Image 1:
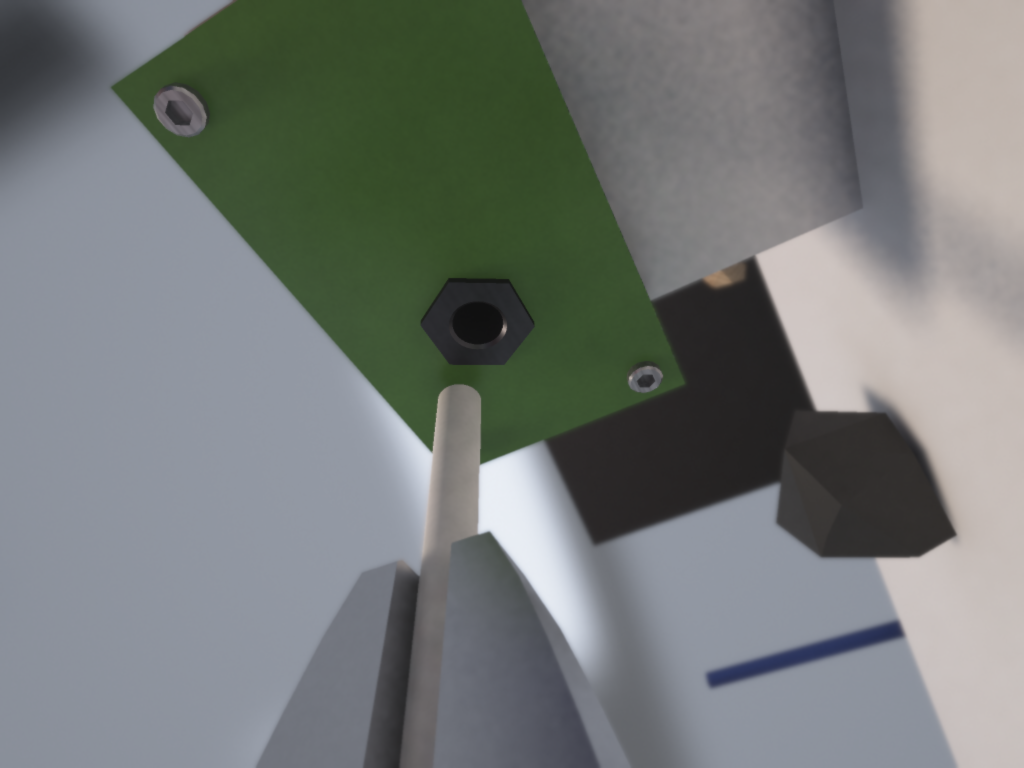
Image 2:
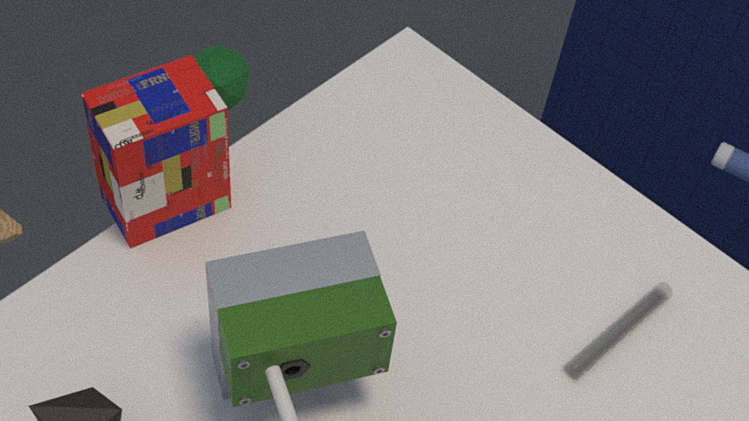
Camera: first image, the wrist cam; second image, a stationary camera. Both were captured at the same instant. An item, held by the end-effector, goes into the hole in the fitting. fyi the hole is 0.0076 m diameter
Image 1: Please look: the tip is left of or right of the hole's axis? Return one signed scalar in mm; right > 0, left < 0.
-2.9
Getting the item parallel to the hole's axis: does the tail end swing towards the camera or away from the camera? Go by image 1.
away
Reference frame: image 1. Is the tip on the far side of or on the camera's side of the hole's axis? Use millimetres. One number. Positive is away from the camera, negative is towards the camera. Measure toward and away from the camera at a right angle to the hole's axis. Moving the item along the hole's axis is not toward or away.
+13.0
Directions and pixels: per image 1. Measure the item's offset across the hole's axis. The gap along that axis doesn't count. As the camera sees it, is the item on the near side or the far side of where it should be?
the far side
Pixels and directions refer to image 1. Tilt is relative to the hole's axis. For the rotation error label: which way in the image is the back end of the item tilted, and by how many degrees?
Left, 2.0°
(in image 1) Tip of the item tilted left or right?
Right
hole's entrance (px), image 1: (478, 325)
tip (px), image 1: (459, 401)
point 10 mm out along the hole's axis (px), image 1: (479, 368)
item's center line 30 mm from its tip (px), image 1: (449, 558)
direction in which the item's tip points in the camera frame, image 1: [-0.03, -0.61, 0.79]
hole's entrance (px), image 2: (292, 370)
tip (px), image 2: (272, 369)
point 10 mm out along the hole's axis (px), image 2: (298, 389)
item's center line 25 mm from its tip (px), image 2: (289, 418)
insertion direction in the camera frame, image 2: [-0.29, -0.77, 0.56]
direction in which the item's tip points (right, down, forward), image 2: [-0.34, -0.76, 0.56]
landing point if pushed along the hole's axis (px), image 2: (271, 365)
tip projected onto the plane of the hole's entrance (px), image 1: (459, 392)
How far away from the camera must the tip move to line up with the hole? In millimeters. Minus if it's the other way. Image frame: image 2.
+10.2
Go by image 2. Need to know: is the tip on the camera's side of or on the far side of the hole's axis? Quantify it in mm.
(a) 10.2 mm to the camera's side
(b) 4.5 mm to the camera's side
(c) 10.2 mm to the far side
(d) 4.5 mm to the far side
a
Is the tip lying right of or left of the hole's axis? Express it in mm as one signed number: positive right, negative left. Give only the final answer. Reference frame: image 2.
-8.6
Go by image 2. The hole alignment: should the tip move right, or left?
right
